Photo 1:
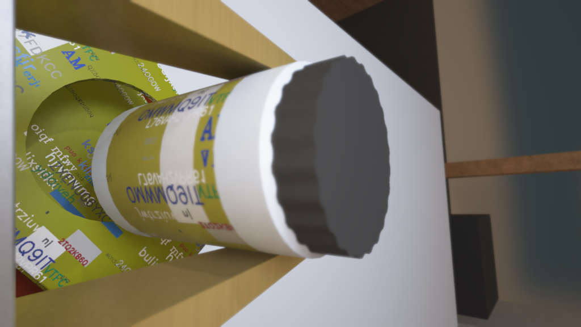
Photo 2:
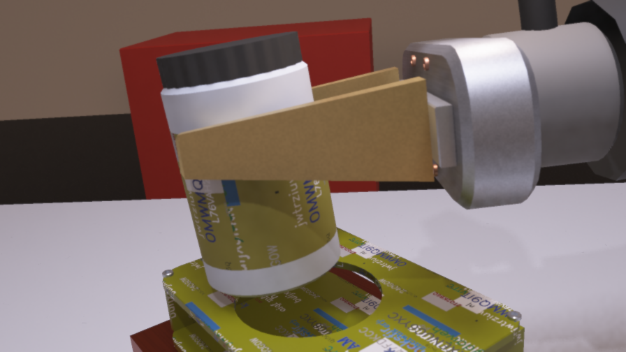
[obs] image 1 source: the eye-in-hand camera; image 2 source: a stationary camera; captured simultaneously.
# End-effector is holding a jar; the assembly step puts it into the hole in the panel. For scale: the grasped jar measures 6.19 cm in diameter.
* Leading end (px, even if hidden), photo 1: (159, 170)
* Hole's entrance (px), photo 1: (117, 149)
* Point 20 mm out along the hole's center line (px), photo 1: (137, 143)
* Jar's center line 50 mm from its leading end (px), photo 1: (236, 165)
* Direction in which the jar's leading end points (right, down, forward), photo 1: [-0.83, 0.05, 0.55]
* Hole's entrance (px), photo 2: (307, 294)
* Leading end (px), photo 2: (275, 265)
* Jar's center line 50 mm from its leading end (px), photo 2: (252, 162)
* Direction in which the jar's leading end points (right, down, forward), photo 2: [0.18, 0.95, 0.27]
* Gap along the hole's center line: 9.6 mm
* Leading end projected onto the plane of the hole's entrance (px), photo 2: (277, 284)
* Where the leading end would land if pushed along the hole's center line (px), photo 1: (150, 172)
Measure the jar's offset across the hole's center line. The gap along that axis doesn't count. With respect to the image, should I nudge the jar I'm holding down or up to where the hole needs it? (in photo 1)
up
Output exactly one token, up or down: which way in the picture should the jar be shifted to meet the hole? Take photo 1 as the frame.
up
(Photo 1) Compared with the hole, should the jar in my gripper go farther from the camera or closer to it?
It should go closer to the camera.
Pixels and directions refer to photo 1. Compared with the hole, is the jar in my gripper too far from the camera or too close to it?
It's too far from the camera.
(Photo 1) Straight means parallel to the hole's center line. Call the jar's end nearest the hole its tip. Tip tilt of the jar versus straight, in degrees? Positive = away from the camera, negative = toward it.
-5.0°
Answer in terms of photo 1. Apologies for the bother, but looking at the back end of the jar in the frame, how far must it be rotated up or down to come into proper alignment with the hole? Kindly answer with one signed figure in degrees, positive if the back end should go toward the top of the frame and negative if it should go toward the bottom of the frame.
+3.8°
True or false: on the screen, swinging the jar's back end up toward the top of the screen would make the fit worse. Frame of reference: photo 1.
False
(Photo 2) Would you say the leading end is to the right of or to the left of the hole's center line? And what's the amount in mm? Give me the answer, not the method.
Left, 13.5 mm
